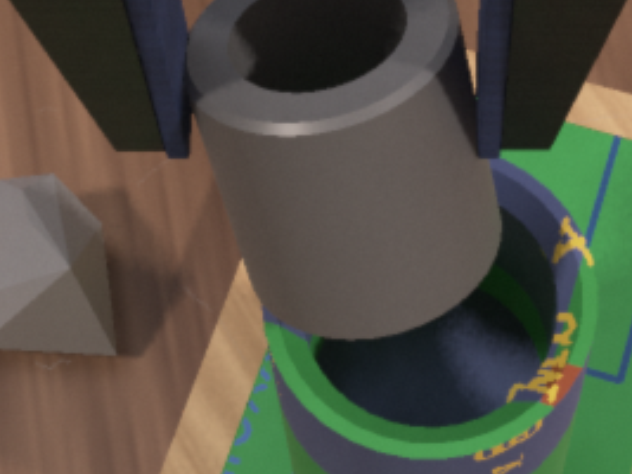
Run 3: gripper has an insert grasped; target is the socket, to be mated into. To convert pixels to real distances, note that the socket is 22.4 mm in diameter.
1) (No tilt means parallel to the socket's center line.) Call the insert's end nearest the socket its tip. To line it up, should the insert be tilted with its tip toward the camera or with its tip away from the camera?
Tilt it 21° with its tip away from the camera.
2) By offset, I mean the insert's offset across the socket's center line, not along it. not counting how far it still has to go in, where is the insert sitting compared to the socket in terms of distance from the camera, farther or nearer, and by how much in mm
farther, 3 mm
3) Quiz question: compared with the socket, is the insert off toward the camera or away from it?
Away from it
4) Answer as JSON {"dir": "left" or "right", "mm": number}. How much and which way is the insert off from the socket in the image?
{"dir": "left", "mm": 5}
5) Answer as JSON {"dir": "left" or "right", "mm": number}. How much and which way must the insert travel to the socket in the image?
{"dir": "right", "mm": 5}
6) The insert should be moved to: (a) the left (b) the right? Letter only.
b
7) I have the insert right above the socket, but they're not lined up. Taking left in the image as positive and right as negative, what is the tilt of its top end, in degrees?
9°
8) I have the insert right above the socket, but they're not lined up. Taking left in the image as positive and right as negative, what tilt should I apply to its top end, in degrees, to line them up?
-9°
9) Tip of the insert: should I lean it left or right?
Left.
